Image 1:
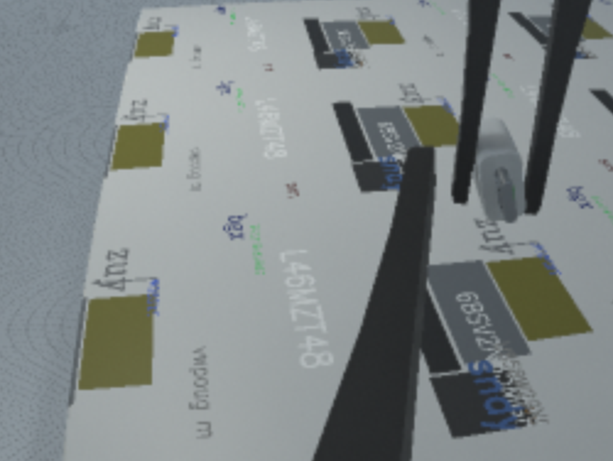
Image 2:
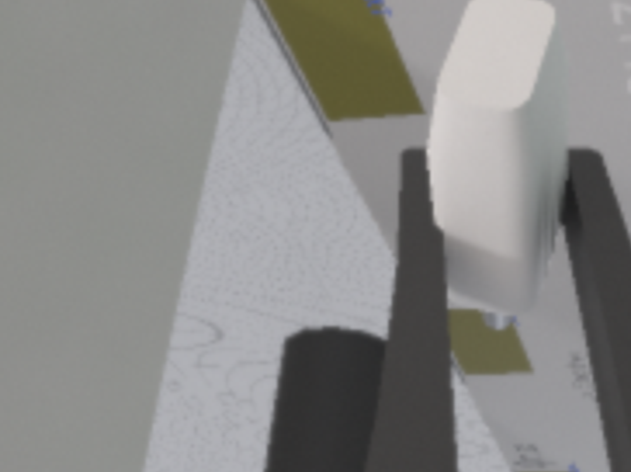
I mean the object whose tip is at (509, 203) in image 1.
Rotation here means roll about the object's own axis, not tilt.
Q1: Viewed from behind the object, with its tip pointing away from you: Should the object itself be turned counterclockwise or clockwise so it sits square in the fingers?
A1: counterclockwise
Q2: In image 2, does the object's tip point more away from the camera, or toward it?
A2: away
